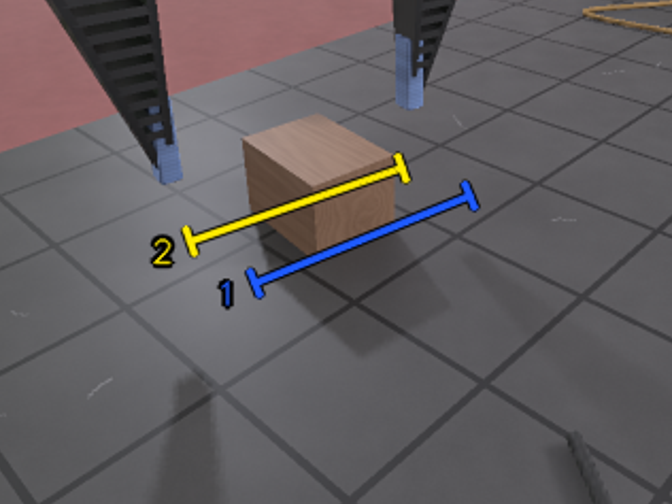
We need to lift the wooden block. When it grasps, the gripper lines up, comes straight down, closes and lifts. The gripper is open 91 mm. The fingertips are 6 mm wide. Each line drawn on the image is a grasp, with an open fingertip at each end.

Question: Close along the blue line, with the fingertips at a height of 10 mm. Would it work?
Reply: No
